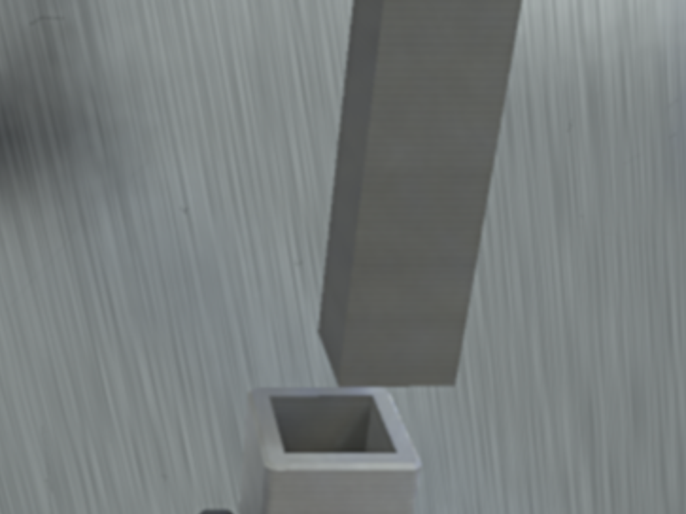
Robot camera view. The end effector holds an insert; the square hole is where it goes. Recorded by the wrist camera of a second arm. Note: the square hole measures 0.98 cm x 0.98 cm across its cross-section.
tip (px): [383, 358]
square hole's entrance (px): [330, 423]
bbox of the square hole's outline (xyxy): [268, 395, 397, 453]
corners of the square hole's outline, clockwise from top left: [268, 395], [373, 395], [397, 453], [284, 453]
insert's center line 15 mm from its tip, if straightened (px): [406, 191]
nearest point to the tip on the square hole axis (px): [339, 345]
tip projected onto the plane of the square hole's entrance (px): [372, 437]
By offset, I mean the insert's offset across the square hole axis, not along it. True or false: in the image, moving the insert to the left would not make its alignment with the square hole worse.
True
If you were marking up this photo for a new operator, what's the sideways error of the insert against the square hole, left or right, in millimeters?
Right, 3.8 mm
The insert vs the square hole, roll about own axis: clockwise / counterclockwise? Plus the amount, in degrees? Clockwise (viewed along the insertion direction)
0 degrees
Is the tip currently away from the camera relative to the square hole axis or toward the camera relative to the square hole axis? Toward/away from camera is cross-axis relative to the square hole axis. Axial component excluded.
toward
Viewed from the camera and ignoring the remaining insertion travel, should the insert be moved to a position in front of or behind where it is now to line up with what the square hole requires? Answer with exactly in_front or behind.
behind
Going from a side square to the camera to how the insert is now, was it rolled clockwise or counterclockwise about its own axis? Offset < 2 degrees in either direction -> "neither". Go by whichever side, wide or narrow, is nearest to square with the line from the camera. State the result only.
counterclockwise
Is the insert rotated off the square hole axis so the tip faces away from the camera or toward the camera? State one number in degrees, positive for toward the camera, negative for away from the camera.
0
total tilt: 0 degrees
